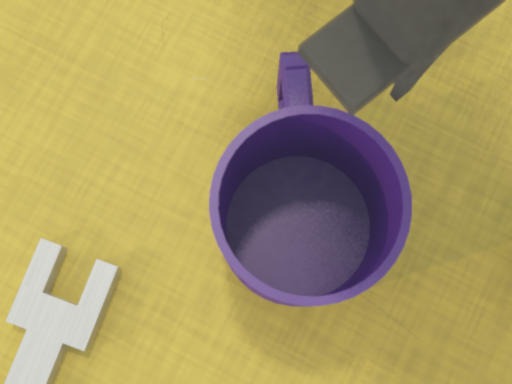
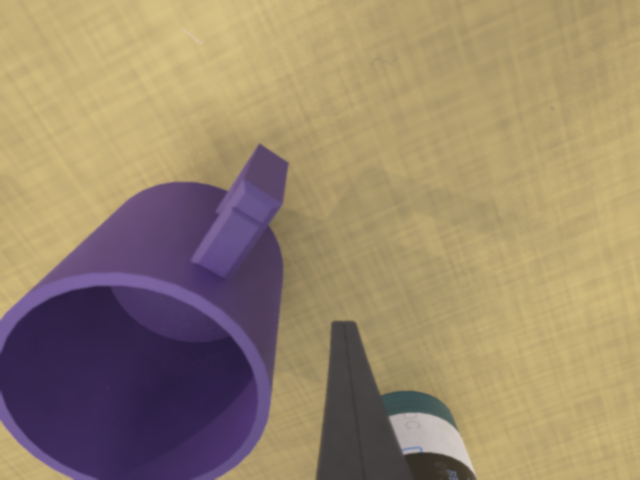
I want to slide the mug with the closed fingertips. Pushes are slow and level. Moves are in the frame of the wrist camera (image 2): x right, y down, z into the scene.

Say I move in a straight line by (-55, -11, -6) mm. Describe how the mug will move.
It slides, and turns counterclockwise by about 30° (seen from above).

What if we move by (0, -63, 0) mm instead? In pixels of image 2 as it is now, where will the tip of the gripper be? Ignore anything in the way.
(343, 110)

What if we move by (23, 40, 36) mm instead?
(401, 416)

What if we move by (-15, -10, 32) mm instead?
(297, 280)

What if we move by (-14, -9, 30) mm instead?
(299, 284)

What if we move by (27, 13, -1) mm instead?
(435, 370)

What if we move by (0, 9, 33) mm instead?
(338, 334)
